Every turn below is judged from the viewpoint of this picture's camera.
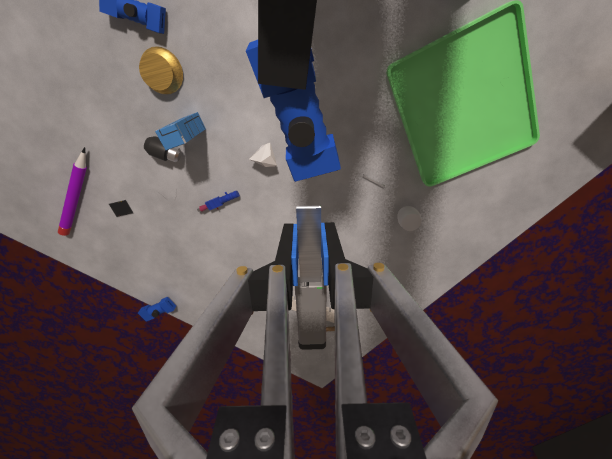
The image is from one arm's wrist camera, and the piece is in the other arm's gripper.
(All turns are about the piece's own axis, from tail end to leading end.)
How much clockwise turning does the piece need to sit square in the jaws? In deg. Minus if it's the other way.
+3
